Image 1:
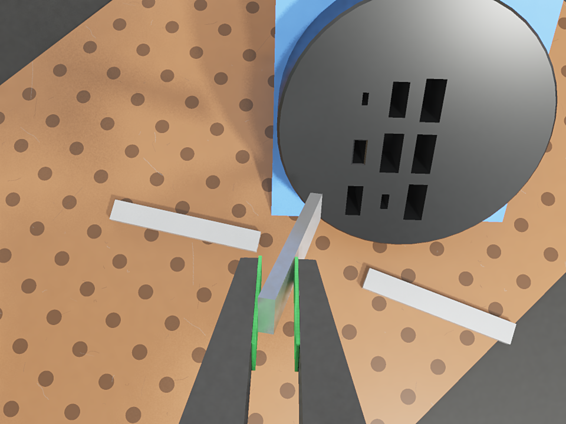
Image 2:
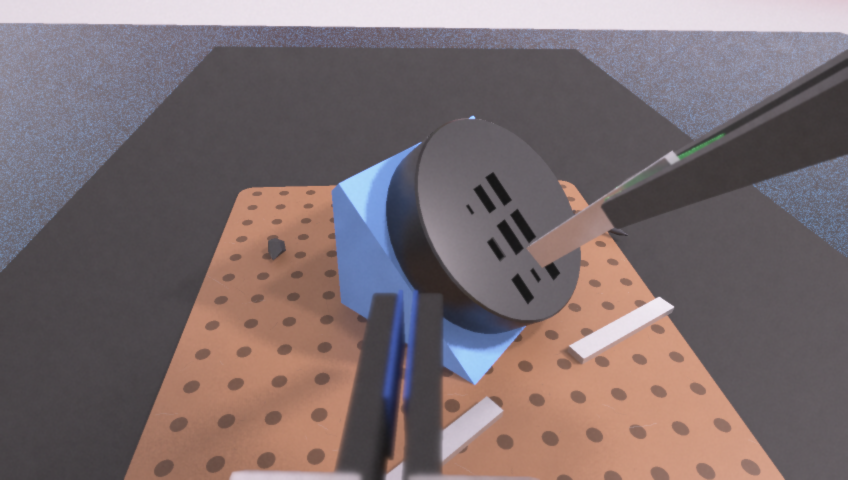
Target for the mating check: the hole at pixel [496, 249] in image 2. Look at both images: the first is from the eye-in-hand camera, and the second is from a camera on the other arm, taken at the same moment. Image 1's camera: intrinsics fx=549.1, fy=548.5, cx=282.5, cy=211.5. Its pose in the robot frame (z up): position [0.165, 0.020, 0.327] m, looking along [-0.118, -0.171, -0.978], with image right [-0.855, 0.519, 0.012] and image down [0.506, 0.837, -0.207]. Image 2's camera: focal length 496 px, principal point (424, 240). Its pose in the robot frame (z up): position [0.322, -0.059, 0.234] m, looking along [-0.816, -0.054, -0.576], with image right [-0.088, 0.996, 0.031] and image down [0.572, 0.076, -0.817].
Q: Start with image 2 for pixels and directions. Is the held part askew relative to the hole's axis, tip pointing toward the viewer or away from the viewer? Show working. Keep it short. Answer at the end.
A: If it were straight, the held part would be seen about 52° from end-on
It's seen about 38° from end-on
Its back end leans 52 - 38 = 14° toward the viewer, so its tip points away from the viewer
Final answer: Away

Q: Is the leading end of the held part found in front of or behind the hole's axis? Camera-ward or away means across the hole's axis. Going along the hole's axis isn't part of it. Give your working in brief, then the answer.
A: Image 2: tip at (537, 255), hole at (496, 249)
Image 1: tip at (315, 206), hole at (359, 152)
Let g be the gap along the axis, d the offset away from image 2's camera, and s the offset downward in image 2
s ≈ 12.1 mm
In image 2 it looks 16.5 mm out along the axis: 0.74 g + 0.67 d - 0.02 s = 16.5
In image 1 it looks -24.5 mm across the axis (right is positive): 0.86 d - 0.51 s = -24.5
Solving: g = 41.9 mm, d = -21.3 mm
Final answer: In front

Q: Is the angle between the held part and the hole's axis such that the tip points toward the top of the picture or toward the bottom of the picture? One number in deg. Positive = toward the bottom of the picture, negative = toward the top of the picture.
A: 5
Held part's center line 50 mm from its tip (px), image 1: (292, 256)
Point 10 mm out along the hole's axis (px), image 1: (361, 161)
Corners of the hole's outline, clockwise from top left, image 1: (354, 140), (366, 141), (363, 164), (352, 163)
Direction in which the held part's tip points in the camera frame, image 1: [0.22, -0.37, 0.90]
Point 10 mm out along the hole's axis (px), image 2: (508, 243)
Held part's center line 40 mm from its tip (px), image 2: (588, 224)
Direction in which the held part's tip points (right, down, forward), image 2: [-0.34, 0.35, 0.87]
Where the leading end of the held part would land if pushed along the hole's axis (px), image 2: (482, 279)
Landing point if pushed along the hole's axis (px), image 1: (312, 164)

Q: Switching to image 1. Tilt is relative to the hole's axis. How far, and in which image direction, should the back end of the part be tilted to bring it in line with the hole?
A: 10° to the right
